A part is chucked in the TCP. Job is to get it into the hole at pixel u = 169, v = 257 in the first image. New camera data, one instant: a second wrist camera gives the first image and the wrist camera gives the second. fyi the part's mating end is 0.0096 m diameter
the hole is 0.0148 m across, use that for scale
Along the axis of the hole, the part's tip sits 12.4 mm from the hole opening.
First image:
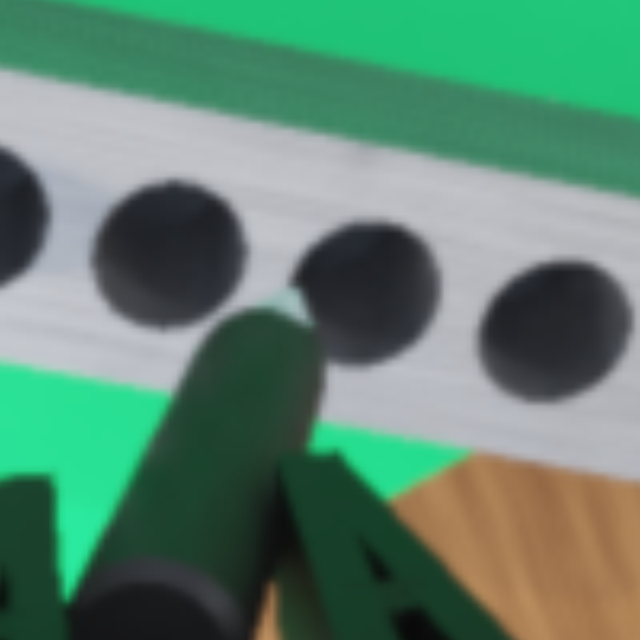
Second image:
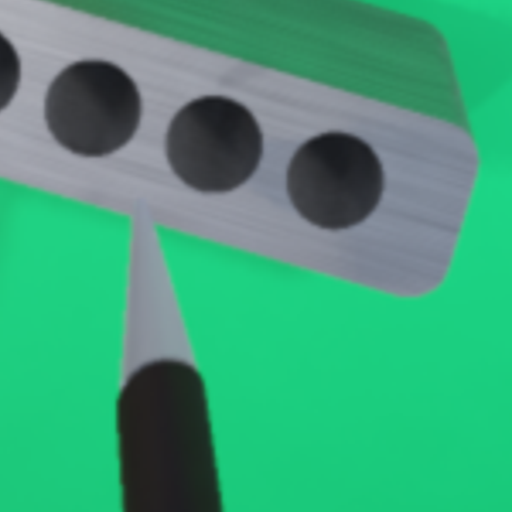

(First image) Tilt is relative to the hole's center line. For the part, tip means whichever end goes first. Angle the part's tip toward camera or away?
toward
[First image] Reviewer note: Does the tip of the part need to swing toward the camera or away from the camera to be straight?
The tip needs to swing 13° toward the camera.
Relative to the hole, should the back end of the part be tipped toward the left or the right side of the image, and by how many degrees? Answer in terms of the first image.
Toward the right side, 9 degrees
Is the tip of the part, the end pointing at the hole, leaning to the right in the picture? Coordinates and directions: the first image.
Yes
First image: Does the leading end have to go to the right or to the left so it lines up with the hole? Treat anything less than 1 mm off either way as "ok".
left
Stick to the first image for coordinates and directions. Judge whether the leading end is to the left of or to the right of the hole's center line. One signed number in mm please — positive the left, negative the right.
-9.5
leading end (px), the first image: (289, 297)
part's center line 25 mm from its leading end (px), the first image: (261, 369)
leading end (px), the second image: (140, 203)
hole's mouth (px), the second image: (214, 144)
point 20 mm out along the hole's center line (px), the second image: (205, 243)
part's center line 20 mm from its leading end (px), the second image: (155, 344)
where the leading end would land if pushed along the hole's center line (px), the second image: (149, 145)
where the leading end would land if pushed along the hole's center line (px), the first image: (272, 246)
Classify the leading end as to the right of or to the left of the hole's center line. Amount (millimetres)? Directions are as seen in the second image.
9.6 mm left
